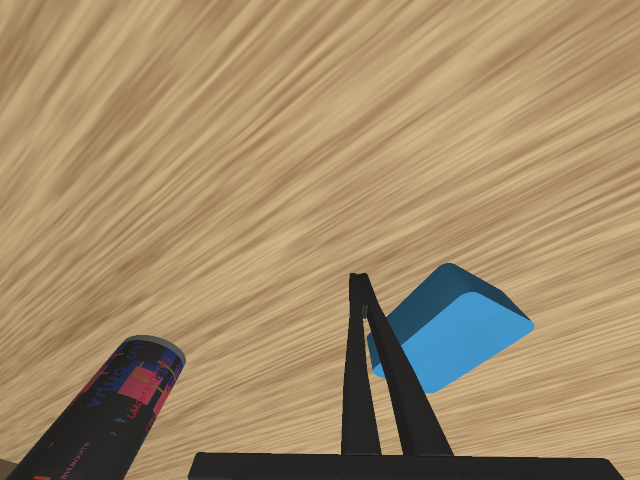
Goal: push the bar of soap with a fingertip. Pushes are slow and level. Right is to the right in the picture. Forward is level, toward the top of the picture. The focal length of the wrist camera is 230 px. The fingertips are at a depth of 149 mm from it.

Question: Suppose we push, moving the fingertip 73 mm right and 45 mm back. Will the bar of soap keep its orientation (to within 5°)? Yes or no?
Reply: No

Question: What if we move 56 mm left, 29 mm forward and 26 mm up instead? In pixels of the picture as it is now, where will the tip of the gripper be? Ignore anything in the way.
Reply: (254, 266)

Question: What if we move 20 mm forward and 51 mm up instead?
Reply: (377, 321)

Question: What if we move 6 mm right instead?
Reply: (367, 279)

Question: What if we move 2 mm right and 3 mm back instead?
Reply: (361, 283)

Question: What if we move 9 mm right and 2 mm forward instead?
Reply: (372, 277)

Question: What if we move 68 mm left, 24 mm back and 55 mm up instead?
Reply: (230, 388)
